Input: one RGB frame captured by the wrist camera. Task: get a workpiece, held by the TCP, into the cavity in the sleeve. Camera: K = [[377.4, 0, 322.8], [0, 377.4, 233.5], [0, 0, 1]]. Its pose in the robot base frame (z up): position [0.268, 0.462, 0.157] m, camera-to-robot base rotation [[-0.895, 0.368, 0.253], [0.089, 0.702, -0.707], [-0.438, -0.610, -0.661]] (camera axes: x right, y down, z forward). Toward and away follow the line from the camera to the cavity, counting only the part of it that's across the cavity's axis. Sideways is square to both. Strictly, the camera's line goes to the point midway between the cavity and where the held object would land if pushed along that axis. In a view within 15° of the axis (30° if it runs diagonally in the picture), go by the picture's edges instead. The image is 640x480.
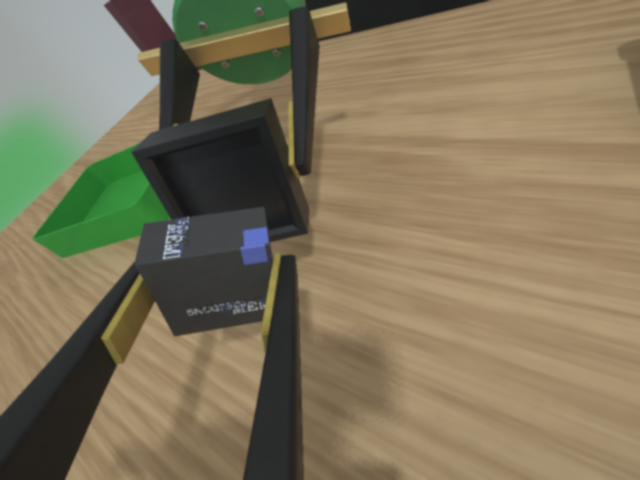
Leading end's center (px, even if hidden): [217, 254]
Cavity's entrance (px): [225, 196]
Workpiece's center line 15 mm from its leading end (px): [217, 283]
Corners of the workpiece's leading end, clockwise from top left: [146, 223], [262, 207], [275, 279], [179, 295]
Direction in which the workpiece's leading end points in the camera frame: [-0.19, -0.67, 0.72]
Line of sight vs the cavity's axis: 32.1°
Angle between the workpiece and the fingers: 13.3°
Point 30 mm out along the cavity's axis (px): [209, 233]
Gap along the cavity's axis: 0.033 m
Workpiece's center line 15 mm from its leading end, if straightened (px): [208, 280]
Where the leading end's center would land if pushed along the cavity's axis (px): [233, 211]
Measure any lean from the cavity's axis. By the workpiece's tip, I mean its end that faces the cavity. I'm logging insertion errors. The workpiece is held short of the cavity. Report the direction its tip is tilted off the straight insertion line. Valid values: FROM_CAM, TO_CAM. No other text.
TO_CAM
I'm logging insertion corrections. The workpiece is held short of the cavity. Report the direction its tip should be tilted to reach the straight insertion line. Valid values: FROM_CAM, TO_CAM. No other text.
FROM_CAM
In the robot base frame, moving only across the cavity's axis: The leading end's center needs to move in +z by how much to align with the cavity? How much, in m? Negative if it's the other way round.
+0.008
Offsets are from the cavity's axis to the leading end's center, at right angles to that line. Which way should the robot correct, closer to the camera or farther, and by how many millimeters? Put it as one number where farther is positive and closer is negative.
-6 mm
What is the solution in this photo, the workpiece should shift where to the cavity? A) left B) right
A
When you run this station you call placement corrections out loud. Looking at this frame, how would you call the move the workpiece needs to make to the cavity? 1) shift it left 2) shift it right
1
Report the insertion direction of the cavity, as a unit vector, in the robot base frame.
[0.00, -0.98, -0.19]
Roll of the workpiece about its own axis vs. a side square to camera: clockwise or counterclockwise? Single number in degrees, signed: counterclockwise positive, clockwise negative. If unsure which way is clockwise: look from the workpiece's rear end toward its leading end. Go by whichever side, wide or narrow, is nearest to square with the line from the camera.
+12.9
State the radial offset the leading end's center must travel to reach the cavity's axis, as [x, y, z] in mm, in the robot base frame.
[-1.1, -1.6, 8.2]
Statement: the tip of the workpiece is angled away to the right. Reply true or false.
false
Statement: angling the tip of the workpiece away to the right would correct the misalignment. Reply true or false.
true
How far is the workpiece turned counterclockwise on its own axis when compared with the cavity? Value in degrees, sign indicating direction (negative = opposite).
-13.0
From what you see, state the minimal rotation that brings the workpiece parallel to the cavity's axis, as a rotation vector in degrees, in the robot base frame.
[12, 1, -6]
